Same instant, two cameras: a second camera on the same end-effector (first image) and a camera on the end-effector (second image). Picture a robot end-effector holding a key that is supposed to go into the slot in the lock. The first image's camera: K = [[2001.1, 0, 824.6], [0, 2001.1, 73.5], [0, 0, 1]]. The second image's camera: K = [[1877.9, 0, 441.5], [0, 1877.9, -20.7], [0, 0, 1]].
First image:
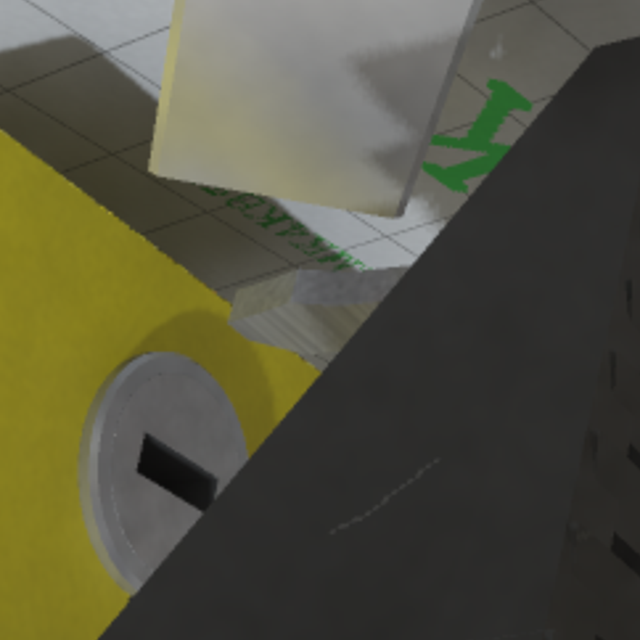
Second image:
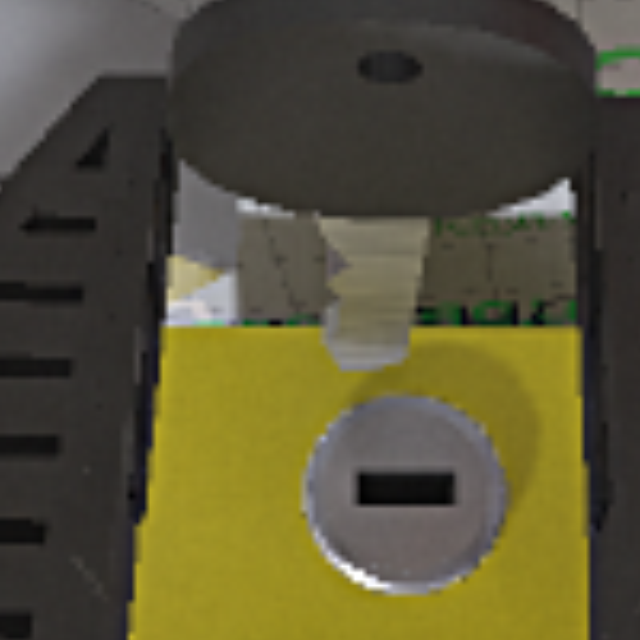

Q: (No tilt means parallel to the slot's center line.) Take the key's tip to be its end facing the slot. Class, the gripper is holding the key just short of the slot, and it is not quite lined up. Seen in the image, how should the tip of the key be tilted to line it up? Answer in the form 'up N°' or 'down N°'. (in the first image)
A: down 3°

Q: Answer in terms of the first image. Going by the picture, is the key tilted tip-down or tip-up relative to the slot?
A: tip-up

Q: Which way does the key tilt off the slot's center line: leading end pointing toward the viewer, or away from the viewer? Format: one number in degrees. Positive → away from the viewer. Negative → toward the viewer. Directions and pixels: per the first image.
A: 2

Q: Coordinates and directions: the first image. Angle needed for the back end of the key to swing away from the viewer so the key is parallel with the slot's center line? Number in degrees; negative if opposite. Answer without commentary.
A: 2
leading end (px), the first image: (242, 314)
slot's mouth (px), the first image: (178, 475)
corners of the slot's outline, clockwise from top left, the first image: (144, 431), (218, 478), (210, 517), (135, 472)
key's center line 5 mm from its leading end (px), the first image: (303, 307)
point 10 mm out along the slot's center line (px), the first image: (301, 456)
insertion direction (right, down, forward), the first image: [-0.93, 0.19, 0.30]
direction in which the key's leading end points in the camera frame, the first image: [-0.93, 0.14, 0.34]
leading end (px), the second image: (355, 355)
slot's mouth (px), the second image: (406, 487)
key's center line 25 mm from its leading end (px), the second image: (368, 234)
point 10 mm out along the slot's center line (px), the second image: (414, 443)
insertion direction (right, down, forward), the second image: [-0.08, 0.58, 0.81]
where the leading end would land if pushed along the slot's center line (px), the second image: (352, 386)
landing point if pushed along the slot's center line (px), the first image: (165, 328)
